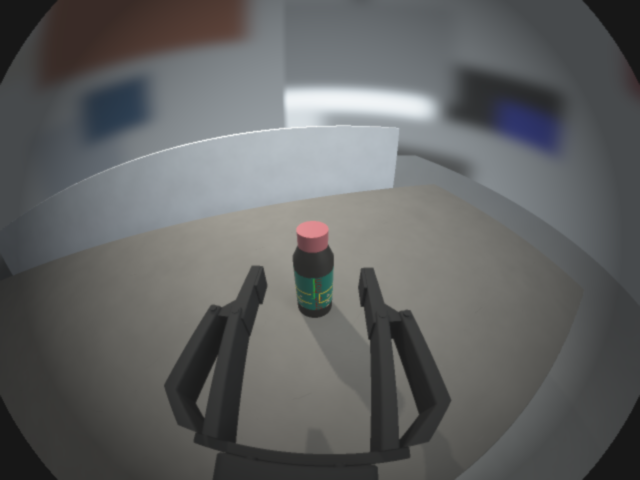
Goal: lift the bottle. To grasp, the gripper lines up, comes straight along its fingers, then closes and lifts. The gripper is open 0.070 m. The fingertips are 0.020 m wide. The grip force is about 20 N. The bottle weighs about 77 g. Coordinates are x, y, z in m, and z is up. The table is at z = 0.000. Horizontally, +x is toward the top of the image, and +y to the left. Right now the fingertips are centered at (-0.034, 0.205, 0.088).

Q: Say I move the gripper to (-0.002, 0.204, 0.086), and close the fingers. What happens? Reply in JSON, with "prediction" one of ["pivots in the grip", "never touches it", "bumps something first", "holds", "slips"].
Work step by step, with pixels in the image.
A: Open fingertips: (274, 252) and (355, 253)
Their height above the table: 0.086 m
Way in: clear.
The fingers overlap it by 0.003 m from their tips.
They meet a corner or a slope.
That's too steep for friction to hold.
Answer: {"prediction": "slips"}

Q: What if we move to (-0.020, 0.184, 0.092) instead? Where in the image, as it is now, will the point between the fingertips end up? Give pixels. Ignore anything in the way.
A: (339, 260)

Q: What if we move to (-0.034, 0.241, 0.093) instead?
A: (263, 272)

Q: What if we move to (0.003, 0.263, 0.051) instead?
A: (256, 277)

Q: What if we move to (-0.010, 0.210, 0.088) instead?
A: (307, 257)

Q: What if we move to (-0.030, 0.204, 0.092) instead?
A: (314, 270)

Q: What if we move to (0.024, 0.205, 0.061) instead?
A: (314, 256)

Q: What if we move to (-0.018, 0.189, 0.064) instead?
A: (332, 285)

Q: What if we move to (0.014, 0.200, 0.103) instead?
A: (319, 226)
